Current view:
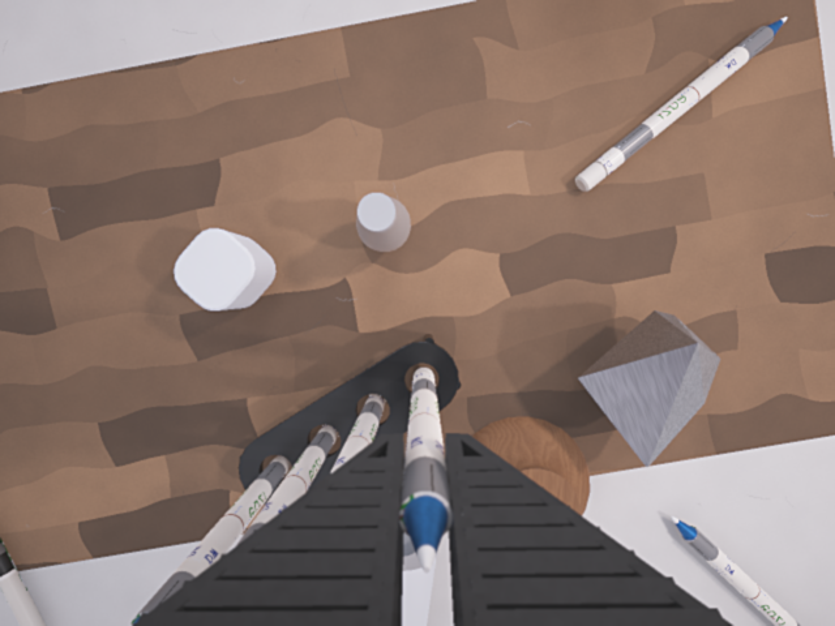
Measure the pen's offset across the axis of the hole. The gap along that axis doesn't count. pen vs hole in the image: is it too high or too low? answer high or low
high
